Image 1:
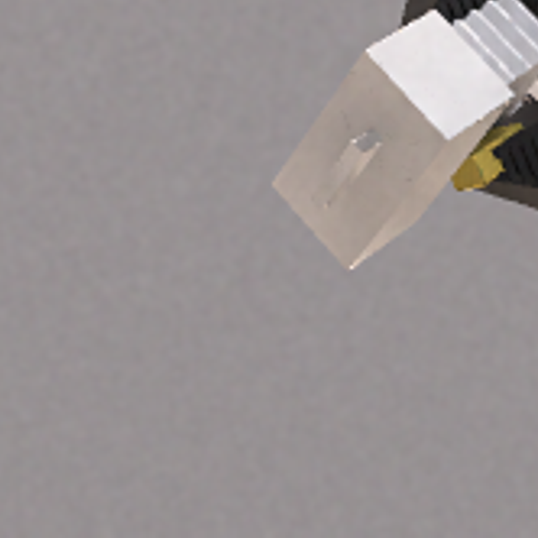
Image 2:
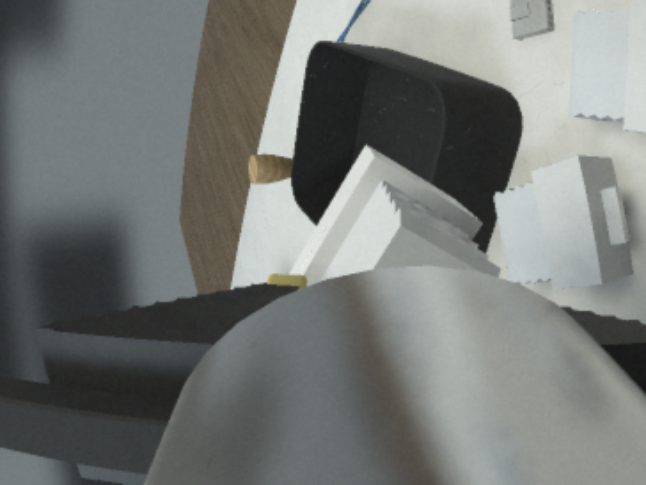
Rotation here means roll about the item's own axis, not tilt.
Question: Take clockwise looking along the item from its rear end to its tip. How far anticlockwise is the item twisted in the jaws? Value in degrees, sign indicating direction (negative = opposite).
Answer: -28
